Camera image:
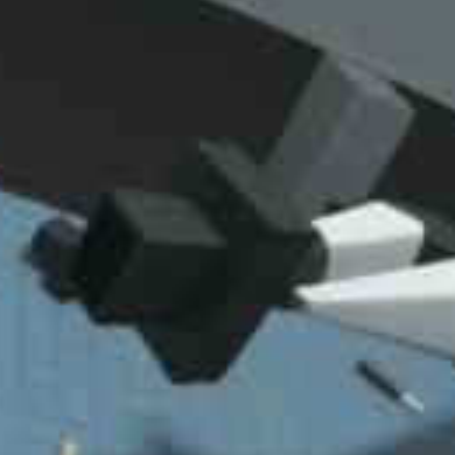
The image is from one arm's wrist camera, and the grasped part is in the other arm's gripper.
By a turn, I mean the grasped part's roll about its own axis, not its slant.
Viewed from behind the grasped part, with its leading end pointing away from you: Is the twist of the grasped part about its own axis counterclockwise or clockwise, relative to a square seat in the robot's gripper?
counterclockwise
